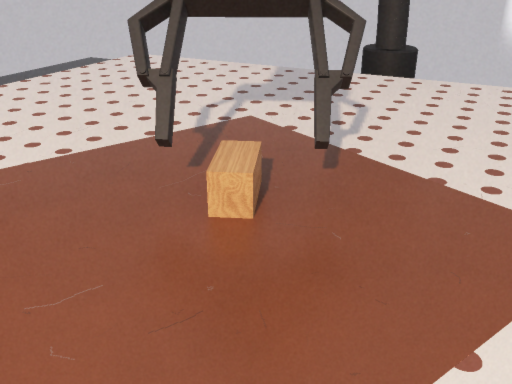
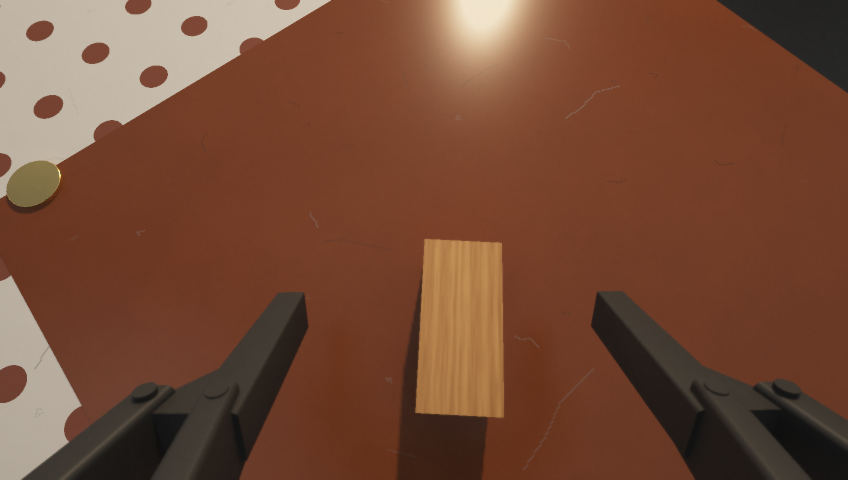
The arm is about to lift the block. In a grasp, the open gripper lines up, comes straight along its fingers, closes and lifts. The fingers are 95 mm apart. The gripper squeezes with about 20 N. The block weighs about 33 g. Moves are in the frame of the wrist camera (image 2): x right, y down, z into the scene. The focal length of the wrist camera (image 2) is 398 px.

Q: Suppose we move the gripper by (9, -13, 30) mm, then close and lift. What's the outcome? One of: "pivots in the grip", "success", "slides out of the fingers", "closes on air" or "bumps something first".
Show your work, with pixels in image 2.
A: Open fingertips: (350, 266) and (584, 265)
Their height above the table: 16 mm
Way in: clear.
The fingers overlap it by 26 mm from their tips.
Width at the pads: 29 mm
Once gripped, the pads press on it head-on.
Weight: about 33 g
Center of mass: (457, 327)
The pads can hold that.
Answer: success
